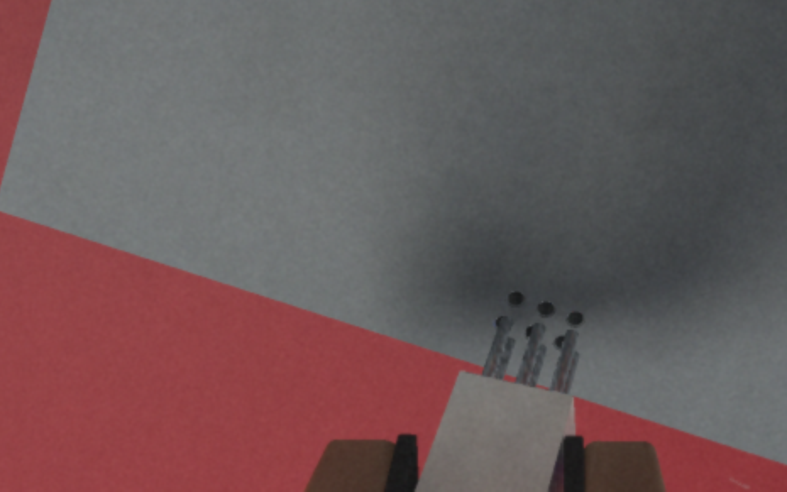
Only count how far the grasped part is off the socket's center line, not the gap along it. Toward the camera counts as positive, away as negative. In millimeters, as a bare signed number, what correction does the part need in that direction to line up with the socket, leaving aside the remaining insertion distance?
-1

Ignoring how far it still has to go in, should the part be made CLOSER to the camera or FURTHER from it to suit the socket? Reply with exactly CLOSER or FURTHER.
FURTHER

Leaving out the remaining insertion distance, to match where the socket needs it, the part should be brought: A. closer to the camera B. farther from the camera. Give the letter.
B

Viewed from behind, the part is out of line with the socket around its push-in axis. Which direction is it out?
Counterclockwise

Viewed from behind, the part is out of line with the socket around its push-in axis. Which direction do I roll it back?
Clockwise

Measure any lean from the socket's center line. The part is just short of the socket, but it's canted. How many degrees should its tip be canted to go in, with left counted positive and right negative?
+16.5°

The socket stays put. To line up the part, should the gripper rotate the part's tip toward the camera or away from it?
Rotate the tip 13.6° away from the camera.

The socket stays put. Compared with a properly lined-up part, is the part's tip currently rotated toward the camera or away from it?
The tip is rotated 13.6° toward the camera.
